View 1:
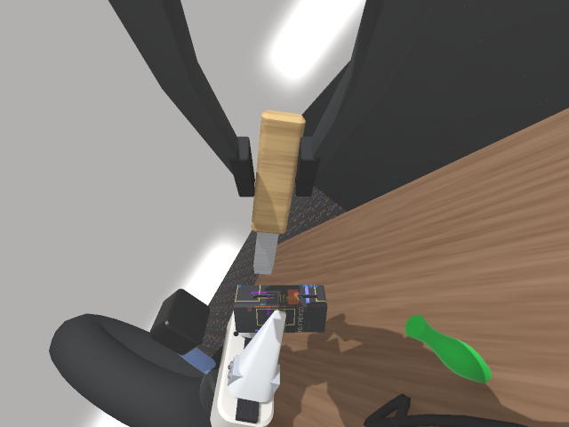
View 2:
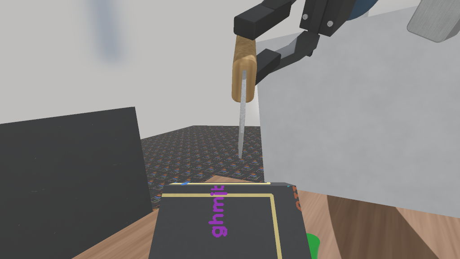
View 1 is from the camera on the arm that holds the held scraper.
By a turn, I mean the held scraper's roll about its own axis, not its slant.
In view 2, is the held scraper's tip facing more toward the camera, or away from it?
toward
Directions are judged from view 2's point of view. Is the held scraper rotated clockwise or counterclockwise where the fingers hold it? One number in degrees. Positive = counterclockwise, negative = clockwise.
0
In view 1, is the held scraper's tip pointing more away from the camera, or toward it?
away
